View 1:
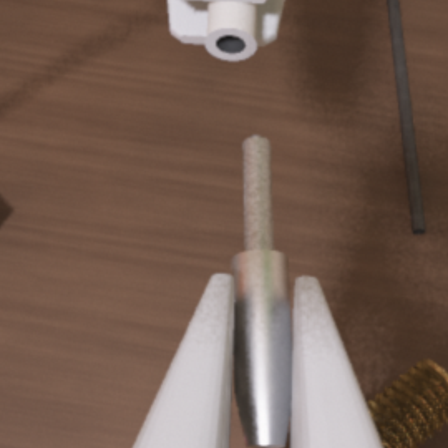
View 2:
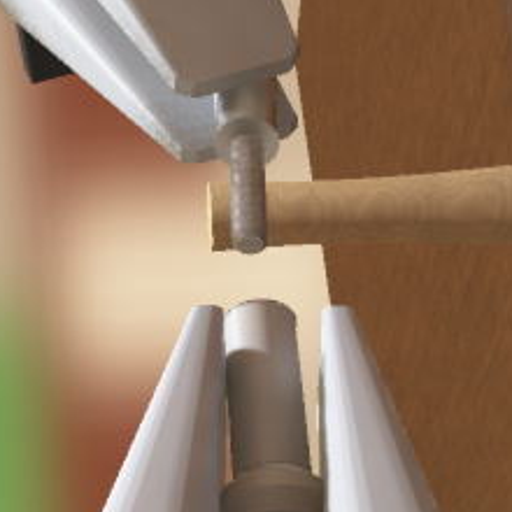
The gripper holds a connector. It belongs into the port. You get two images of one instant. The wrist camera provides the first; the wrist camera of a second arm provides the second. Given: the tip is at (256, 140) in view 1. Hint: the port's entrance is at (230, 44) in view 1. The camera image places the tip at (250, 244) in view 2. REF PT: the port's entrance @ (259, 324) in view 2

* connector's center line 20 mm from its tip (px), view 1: (260, 273)
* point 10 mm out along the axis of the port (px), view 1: (227, 104)
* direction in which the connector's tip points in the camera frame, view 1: [-0.04, -0.97, 0.23]
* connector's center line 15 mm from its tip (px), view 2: (247, 159)
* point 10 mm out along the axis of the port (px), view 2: (252, 252)
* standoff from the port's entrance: 15 mm
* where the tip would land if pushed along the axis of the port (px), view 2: (259, 352)
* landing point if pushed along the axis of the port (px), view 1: (260, 46)
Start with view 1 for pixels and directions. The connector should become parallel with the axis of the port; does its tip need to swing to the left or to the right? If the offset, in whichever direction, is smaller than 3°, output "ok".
right
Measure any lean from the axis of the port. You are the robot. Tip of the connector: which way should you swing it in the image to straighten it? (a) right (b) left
a
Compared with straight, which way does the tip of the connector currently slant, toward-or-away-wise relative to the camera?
Toward the camera
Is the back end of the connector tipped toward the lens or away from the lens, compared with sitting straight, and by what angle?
Away from the lens, 2°
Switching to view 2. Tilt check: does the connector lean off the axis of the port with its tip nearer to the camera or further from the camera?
nearer
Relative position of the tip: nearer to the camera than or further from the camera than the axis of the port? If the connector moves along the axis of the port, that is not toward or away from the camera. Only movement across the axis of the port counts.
further
